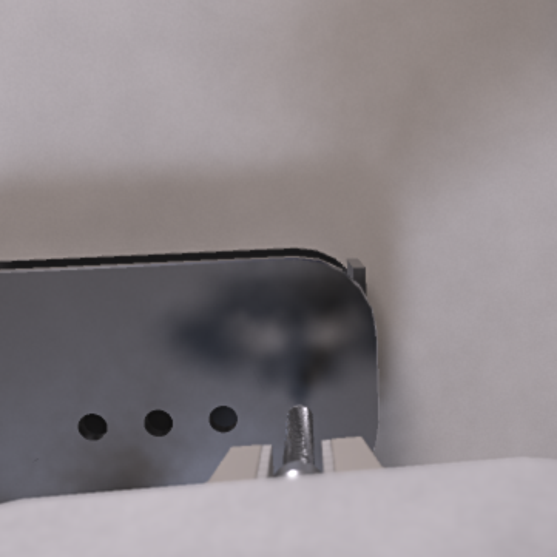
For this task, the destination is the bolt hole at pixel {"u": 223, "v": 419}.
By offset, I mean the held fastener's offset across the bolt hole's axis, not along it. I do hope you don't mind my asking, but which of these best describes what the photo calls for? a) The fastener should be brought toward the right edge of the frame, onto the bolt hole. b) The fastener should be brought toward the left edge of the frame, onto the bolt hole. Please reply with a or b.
b
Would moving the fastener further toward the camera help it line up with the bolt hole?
No
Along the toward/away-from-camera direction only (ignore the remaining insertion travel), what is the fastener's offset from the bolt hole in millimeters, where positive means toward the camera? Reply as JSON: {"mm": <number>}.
{"mm": 6.7}
